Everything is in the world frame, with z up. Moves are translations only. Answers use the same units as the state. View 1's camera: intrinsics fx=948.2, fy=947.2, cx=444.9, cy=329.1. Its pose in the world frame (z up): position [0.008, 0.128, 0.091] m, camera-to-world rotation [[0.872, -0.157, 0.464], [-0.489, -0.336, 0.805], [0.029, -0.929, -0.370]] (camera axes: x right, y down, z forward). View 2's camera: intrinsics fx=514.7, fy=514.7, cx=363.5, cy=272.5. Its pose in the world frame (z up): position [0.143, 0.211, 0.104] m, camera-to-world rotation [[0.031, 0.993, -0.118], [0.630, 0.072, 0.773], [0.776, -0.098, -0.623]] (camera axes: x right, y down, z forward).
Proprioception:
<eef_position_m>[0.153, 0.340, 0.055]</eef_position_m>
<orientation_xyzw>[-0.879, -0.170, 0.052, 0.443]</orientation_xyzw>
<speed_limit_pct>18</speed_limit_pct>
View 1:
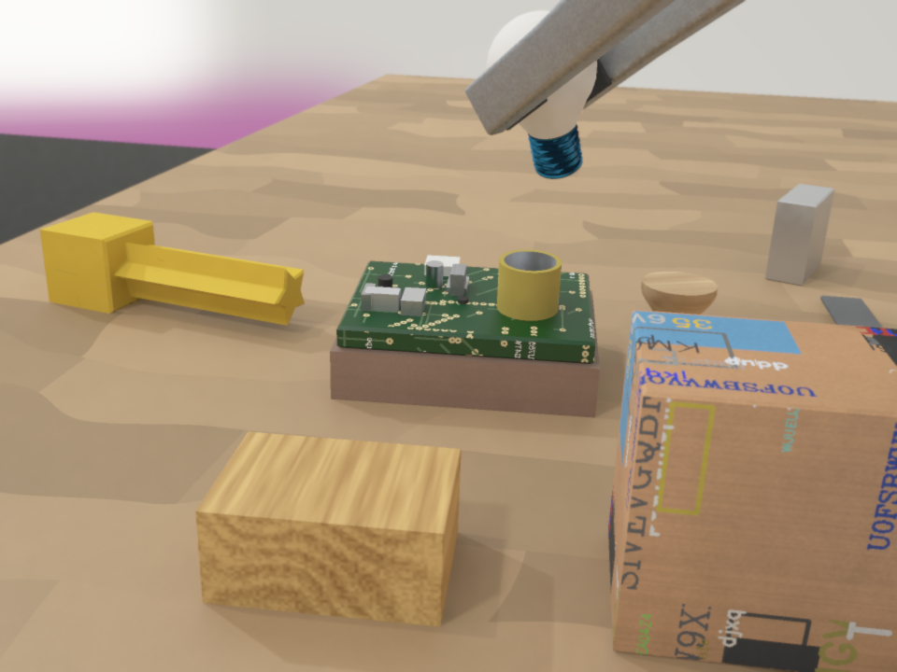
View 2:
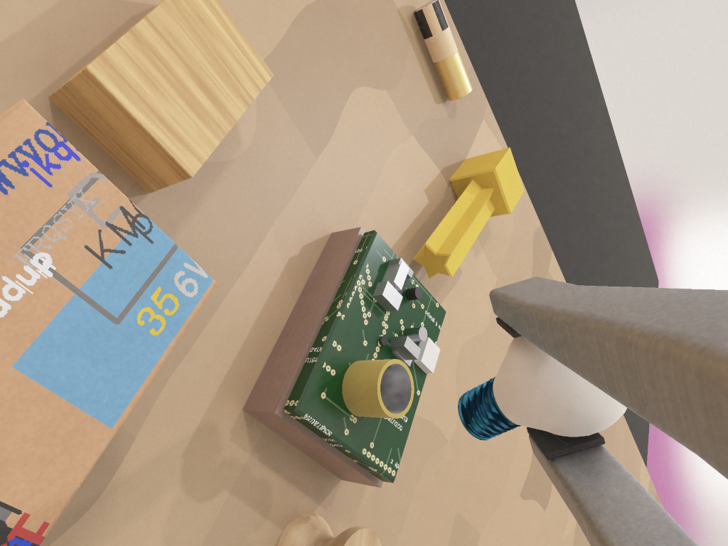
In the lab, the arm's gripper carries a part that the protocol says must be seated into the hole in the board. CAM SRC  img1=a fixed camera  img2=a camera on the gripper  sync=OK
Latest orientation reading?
[-0.879, -0.170, 0.052, 0.443]

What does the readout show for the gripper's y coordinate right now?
0.340
